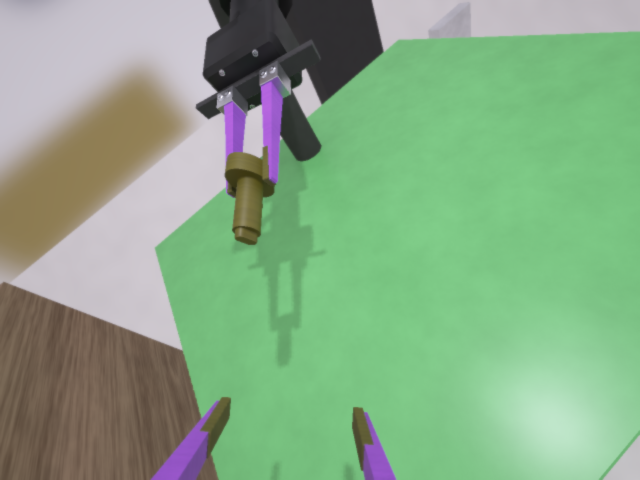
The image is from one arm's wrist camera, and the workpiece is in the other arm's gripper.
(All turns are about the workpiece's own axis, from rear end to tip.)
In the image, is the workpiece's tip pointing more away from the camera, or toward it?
toward
